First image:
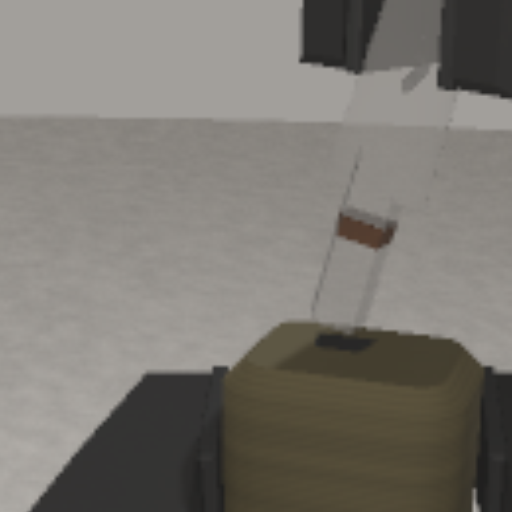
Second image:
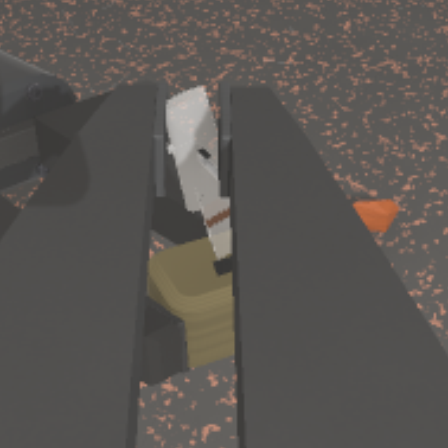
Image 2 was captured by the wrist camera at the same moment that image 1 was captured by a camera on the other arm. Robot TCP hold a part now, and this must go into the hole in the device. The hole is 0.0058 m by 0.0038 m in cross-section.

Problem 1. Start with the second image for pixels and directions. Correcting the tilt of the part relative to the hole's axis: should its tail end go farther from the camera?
yes

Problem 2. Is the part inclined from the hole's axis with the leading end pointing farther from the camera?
yes

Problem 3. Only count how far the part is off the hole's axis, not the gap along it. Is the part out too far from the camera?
Yes

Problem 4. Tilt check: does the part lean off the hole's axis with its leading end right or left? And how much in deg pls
13 deg right

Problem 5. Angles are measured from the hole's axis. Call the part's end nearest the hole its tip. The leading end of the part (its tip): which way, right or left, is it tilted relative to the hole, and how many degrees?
Right, 13°
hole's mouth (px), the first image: [342, 343]
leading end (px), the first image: [334, 322]
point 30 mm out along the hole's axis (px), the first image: [357, 8]
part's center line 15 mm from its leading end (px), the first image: [382, 165]
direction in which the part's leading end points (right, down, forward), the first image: [-0.29, 0.85, 0.45]
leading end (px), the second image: [225, 248]
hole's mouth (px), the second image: [227, 265]
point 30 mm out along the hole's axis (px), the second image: [233, 122]
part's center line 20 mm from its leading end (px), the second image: [202, 165]
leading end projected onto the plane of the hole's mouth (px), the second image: [225, 258]
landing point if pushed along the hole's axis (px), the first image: [333, 348]

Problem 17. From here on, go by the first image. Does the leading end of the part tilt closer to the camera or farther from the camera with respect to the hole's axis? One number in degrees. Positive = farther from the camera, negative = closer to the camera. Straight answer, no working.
4
